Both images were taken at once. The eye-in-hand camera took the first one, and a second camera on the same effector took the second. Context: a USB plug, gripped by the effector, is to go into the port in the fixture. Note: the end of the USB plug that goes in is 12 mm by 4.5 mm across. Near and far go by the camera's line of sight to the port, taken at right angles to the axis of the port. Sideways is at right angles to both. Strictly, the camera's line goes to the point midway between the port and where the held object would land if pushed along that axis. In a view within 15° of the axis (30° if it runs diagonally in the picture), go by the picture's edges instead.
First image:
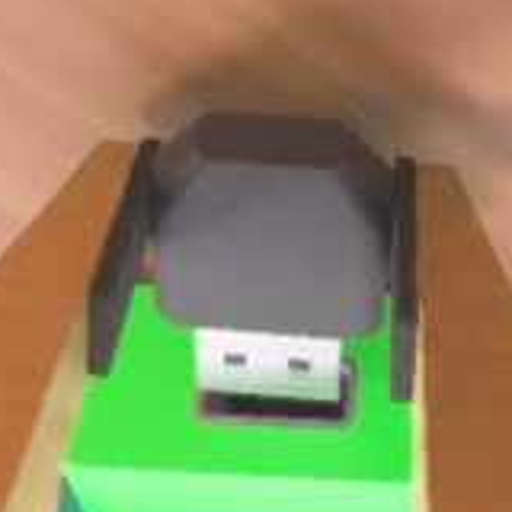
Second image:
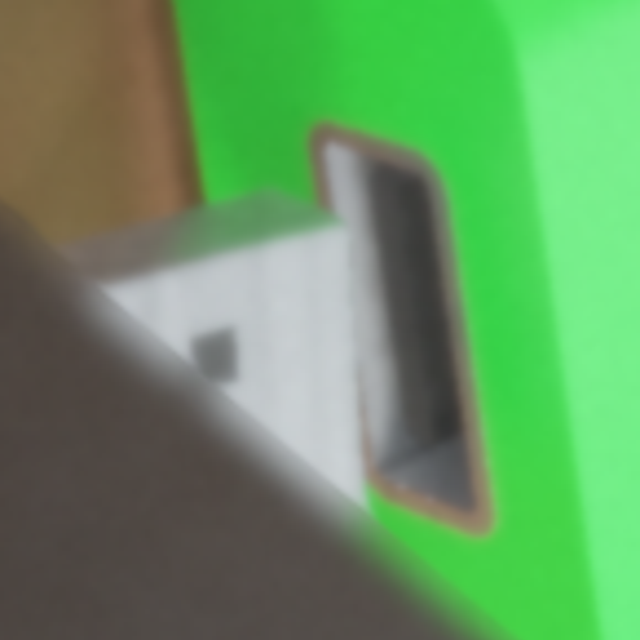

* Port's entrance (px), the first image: [275, 390]
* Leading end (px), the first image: [268, 372]
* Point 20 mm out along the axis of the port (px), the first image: [245, 287]
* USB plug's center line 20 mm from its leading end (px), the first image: [270, 241]
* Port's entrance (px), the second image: [401, 328]
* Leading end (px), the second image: [322, 373]
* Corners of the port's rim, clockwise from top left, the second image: [324, 140], [428, 174], [479, 517], [376, 475]
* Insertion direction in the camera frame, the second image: [0.81, -0.30, 0.50]
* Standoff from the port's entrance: 3.6 mm
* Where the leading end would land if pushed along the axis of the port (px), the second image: [401, 331]
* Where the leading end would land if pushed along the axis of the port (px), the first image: [274, 389]
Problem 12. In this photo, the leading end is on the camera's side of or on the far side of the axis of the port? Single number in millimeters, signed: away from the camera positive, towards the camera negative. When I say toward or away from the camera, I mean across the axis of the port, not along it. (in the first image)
0.1
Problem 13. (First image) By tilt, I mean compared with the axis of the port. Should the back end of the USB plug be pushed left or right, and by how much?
Left, 9°
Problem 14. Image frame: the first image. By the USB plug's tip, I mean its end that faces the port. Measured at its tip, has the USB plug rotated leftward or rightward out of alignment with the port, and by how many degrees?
Leftward, 9°
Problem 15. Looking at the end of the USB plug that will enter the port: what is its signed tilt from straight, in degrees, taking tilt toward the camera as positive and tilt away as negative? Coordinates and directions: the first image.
4°
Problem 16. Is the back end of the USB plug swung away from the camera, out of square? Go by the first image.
Yes
